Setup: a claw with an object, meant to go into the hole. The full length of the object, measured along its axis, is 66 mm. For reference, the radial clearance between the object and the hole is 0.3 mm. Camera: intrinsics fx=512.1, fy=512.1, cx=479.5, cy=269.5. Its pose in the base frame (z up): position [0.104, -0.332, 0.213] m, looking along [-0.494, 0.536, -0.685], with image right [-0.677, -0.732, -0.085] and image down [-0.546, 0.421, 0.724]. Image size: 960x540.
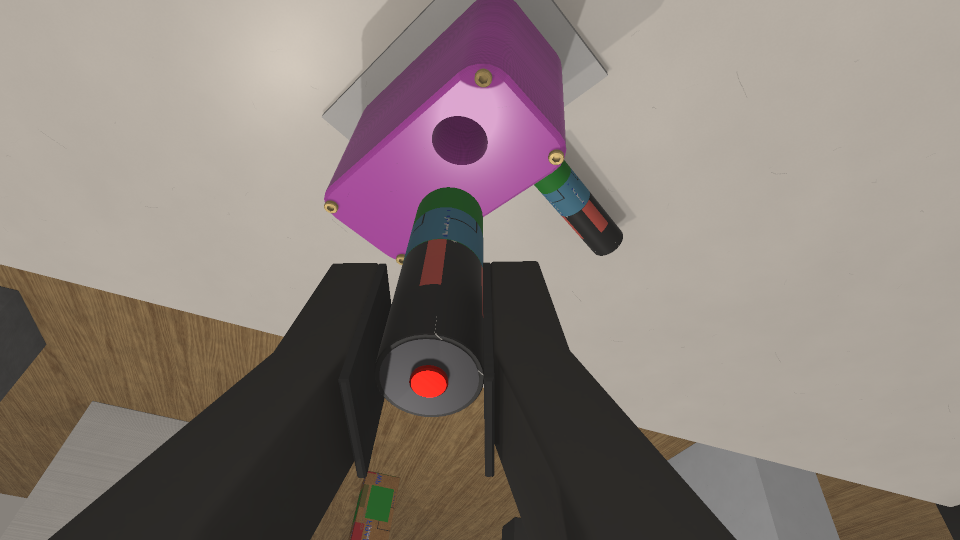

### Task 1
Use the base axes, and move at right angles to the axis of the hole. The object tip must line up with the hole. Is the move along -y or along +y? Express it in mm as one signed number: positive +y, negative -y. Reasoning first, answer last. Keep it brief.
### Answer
Move right ≈ -1.5 mm, along [-0.81, -0.59, 0.00]
Move to the far side ≈ 2.4 mm, along [-0.59, 0.81, 0.00]
y: -1.5 × -0.59 + 2.4 × 0.81 = 2.8 mm
Final answer: 2.8
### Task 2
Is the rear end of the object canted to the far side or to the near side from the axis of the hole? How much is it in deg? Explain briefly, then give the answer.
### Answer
If it were straight, the object would be seen about 42° from end-on
It's seen about 24° from end-on
Its rear end leans 42 - 24 = 18° to the near side, so its tip points to the far side
Final answer: Near side, 18°
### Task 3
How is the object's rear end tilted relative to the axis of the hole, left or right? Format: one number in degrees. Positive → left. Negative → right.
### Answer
-1
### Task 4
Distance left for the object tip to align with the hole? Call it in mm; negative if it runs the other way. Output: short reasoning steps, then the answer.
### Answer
Tip at (449, 218), hole at (459, 141)
Gap along the axis ≈ 41.3 mm
Pushed straight in, it lands at (465, 136)
Its miss has a component of 4.6 px right
Scale that way ≈ 3.02 px/mm
Offset = 4.6 / 3.02 = 1.5 mm
Final answer: 1.5
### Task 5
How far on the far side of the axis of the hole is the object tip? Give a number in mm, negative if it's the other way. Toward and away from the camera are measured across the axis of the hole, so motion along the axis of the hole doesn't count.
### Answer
-2.4
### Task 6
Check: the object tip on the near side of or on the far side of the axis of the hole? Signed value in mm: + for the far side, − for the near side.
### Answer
-2.4
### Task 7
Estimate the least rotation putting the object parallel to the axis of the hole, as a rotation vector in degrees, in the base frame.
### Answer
[-15, -9, 0]
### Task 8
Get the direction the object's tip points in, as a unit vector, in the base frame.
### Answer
[-0.16, 0.25, -0.95]
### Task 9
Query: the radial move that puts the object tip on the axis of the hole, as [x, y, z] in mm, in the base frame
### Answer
[-0.2, 2.8, 0.0]
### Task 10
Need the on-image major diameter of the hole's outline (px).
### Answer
56 px
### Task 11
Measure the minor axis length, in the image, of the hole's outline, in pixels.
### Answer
48 px
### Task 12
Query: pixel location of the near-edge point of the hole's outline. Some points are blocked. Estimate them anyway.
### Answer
(464, 116)
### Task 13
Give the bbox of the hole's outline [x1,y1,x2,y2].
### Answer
[431, 116, 487, 165]
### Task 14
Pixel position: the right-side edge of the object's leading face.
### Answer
(482, 224)
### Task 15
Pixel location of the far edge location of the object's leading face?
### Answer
(444, 246)
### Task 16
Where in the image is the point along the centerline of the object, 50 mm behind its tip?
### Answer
(436, 325)
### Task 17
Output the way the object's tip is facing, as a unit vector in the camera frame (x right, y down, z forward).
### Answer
[0.00, -0.50, 0.87]
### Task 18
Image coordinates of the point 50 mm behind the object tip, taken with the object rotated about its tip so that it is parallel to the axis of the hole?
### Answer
(419, 374)
